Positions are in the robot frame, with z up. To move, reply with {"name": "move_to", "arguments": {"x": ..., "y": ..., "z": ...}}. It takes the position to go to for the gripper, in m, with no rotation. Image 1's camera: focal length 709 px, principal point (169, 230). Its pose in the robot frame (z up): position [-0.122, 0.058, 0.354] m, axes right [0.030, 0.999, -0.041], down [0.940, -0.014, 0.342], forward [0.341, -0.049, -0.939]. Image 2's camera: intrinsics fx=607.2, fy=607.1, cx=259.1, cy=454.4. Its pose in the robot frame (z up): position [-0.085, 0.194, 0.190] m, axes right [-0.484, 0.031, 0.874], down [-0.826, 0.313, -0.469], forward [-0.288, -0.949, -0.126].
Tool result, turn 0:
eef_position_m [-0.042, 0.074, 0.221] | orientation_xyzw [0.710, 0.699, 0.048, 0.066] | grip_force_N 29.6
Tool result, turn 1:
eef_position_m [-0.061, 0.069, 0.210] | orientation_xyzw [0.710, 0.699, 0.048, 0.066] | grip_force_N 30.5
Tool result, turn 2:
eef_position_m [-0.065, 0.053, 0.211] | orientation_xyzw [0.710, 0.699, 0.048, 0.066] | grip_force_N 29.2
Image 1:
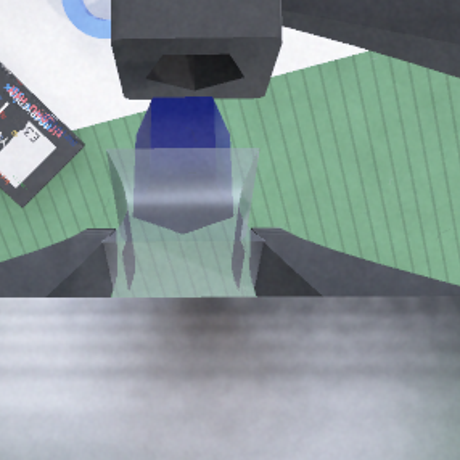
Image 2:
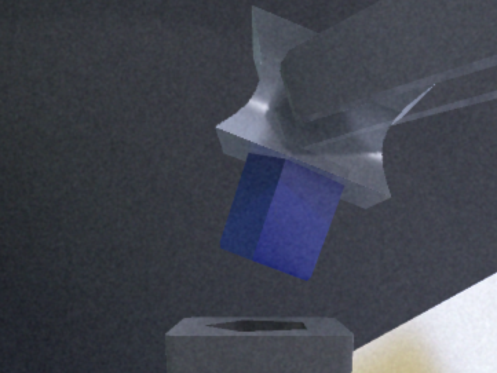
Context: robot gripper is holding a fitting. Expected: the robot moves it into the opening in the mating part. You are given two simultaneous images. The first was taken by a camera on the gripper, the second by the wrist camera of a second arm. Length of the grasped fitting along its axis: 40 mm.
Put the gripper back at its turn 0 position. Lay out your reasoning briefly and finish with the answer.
Now at [-0.065, 0.053, 0.211]
Move by [0.023, 0.021, 0.010]
x: -0.065 + 0.023 = -0.042
y: 0.053 + 0.021 = 0.074
z: 0.211 + 0.010 = 0.221
So: {"name": "move_to", "arguments": {"x": -0.042, "y": 0.074, "z": 0.221}}

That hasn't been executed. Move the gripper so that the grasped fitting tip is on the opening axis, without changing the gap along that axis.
{"name": "move_to", "arguments": {"x": -0.064, "y": 0.056, "z": 0.209}}

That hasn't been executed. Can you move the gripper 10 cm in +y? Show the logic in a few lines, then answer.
Now at [-0.065, 0.053, 0.211]
Move by [0.000, 0.100, 0.000]
x: -0.065 + 0.000 = -0.065
y: 0.053 + 0.100 = 0.153
z: 0.211 + 0.000 = 0.211
So: {"name": "move_to", "arguments": {"x": -0.065, "y": 0.153, "z": 0.211}}

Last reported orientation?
[0.710, 0.699, 0.048, 0.066]
